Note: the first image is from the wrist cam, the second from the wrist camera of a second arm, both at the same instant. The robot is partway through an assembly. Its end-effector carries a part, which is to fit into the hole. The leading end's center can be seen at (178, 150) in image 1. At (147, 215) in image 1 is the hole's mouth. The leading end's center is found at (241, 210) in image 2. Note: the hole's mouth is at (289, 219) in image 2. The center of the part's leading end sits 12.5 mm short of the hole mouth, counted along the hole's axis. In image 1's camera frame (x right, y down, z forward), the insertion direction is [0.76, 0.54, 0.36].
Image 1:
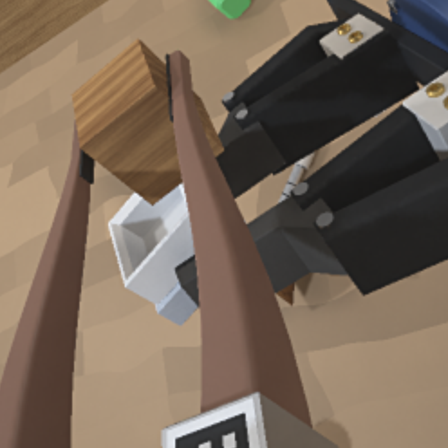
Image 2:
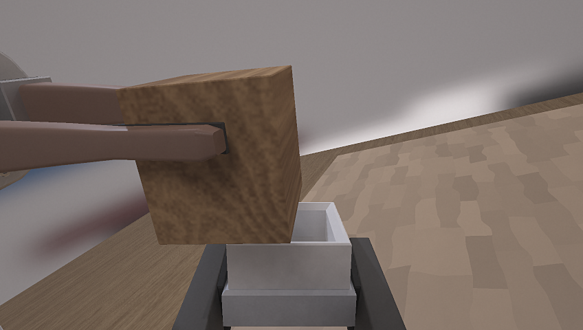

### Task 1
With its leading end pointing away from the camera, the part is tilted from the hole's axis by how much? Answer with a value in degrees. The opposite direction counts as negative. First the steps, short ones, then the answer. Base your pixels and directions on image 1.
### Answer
If it were straight, the part would be seen about 62° from end-on
It's seen about 55° from end-on
Its tail end leans 62 - 55 = 7° towards the camera, so its leading end points away from the camera
So: 7
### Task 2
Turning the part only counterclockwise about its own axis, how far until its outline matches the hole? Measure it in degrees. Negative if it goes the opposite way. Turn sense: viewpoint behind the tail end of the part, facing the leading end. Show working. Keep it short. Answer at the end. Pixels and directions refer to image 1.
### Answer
Across its leading end, its midline runs from (144, 176) to (212, 123)
Matched to the hole, that would run from (146, 180) to (210, 120)
So it's rolled about 7° clockwise
So: 7
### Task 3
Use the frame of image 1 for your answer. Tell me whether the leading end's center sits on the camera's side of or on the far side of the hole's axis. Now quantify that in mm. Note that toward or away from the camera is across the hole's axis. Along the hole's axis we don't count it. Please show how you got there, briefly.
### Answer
Image 1: leading end at (178, 150), hole at (147, 215)
Image 2: leading end at (241, 210), hole at (289, 219)
Let g be the gap along the axis, d the offset away from image 1's camera, and s the offset downward in image 1
s ≈ -20.6 mm
In image 1 it looks 1.8 mm out along the axis: 0.87 g + 0.48 d + 0.03 s = 1.8
In image 2 it looks -10.5 mm across the axis (right is positive): 0.95 d - 0.31 s = -10.5
Solving: g = 12.6 mm, d = -17.8 mm
So: 17.8 mm to the camera's side
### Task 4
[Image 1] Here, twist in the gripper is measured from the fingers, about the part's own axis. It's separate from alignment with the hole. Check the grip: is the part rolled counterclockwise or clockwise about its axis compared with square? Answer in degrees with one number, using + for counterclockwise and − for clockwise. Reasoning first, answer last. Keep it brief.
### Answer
Across its leading end, its midline runs from (144, 176) to (212, 123)
Square in the fingers, that would run from (143, 170) to (214, 129)
So it's rolled about 12° counterclockwise
So: 12
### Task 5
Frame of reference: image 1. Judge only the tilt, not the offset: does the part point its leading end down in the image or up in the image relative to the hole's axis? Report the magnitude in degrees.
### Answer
6° down
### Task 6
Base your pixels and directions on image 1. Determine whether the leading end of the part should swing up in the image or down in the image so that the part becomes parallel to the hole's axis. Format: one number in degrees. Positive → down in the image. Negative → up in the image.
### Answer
-6
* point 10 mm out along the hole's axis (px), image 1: (122, 200)
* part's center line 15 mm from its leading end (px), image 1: (143, 120)
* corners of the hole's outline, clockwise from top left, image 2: (252, 204), (325, 204), (337, 238), (240, 238)
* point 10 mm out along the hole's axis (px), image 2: (289, 188)
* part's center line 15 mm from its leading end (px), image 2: (229, 145)
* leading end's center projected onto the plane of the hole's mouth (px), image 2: (242, 262)
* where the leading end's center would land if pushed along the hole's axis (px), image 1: (210, 172)
